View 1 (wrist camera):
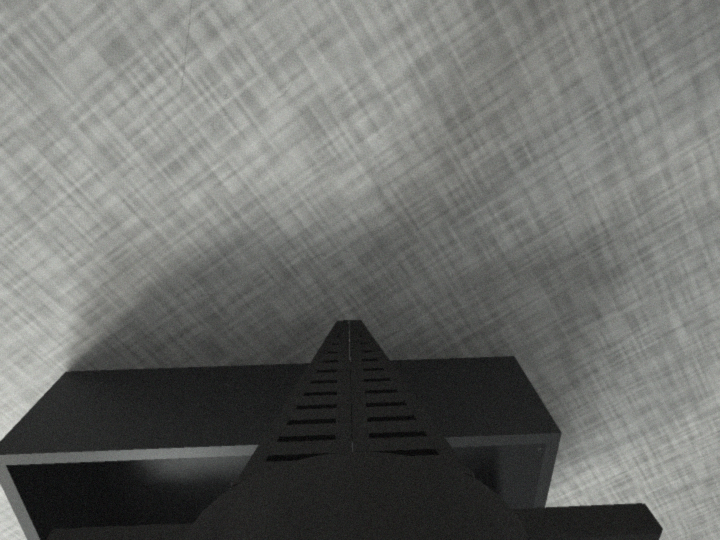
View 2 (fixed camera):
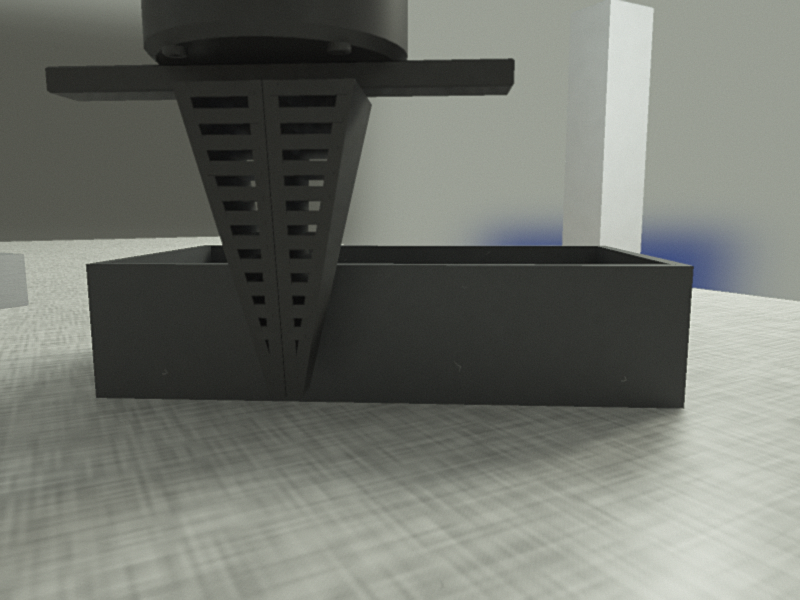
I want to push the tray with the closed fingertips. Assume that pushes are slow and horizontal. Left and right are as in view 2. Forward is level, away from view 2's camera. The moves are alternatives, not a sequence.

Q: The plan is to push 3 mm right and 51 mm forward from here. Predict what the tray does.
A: It slides, and turns clockwise by about 15° (seen from above).

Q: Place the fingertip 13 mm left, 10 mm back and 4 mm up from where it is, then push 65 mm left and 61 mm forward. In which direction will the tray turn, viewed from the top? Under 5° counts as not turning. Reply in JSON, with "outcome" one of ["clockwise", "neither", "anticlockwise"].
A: {"outcome": "clockwise"}

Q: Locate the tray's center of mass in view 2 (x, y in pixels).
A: [393, 326]
